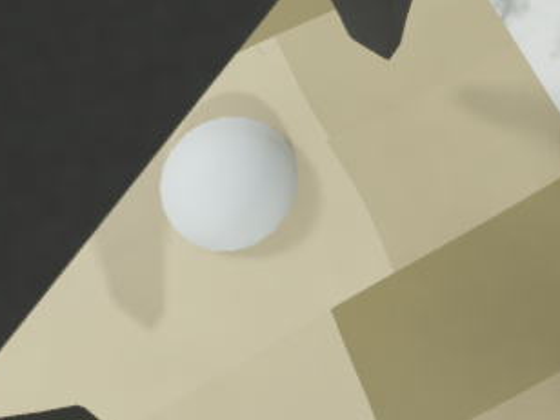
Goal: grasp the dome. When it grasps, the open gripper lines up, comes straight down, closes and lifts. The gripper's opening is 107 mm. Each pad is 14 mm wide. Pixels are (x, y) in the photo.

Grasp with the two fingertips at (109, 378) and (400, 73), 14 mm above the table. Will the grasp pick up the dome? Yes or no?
No
